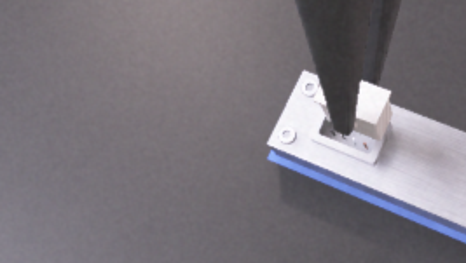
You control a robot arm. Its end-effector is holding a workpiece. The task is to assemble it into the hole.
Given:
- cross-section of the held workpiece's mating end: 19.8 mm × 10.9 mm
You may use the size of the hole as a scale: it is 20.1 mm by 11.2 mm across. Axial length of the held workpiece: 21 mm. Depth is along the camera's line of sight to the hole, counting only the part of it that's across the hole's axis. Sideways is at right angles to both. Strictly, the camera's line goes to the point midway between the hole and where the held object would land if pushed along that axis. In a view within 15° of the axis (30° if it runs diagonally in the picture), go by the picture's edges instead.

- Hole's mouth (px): (349, 129)
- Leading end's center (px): (360, 116)
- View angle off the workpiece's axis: 19°
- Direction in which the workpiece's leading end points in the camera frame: [0.18, 0.33, 0.93]
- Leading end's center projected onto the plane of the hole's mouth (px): (364, 126)
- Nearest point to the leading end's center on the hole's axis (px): (345, 119)
